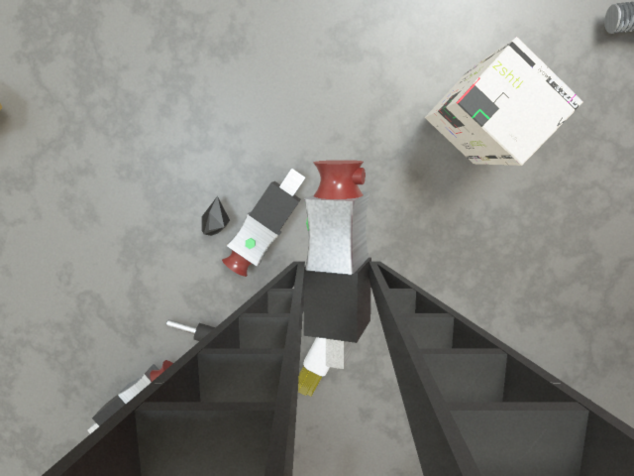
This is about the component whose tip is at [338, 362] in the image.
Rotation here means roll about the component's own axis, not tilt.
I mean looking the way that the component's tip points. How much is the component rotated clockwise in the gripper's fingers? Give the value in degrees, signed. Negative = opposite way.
+19

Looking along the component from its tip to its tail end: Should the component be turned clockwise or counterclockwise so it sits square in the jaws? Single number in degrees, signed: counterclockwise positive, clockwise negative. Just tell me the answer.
-19

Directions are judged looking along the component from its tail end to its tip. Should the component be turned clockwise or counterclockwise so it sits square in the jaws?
Counterclockwise

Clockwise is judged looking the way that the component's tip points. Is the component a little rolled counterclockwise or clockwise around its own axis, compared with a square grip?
Clockwise
